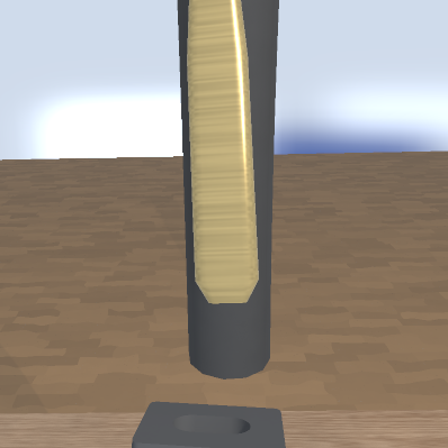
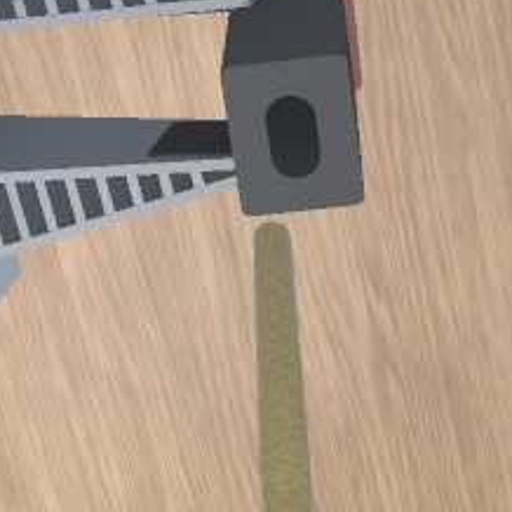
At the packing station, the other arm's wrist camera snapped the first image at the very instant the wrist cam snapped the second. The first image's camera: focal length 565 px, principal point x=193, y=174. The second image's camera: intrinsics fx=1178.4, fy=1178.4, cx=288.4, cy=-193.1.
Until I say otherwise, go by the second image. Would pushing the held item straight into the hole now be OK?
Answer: No. Tilt the held item's tail end 3° to the left and 4° further from the camera, pivoting on its leading end. Twist it 4° anticlockwise, as seen from its tail end. Move the held item 3 mm to the right and 3 mm nearer to the camera. Then slide it straight in.
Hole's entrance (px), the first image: x=211, y=424
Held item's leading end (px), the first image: x=227, y=302
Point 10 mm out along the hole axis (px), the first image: x=212, y=369
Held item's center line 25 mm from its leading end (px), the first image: x=221, y=165
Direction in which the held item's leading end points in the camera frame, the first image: [0.04, 0.99, -0.11]
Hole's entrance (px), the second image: x=293, y=137
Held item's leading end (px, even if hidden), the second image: x=272, y=245
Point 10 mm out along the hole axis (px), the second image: x=292, y=172
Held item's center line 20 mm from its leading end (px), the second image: x=277, y=335
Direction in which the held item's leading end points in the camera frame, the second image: [-0.04, -0.18, 0.98]
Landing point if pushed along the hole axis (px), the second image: x=276, y=155
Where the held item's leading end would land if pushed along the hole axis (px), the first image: x=225, y=432
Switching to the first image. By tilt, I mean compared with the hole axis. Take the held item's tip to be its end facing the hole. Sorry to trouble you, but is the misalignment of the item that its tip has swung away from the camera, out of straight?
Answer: No
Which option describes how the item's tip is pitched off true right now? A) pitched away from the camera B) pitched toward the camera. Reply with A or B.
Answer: B
